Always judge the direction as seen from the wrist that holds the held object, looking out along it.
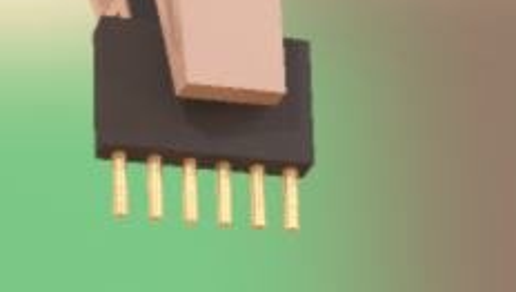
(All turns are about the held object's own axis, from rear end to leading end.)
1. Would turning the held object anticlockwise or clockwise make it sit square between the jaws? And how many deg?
Anticlockwise, 8.7°

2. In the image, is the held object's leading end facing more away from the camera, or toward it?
Toward
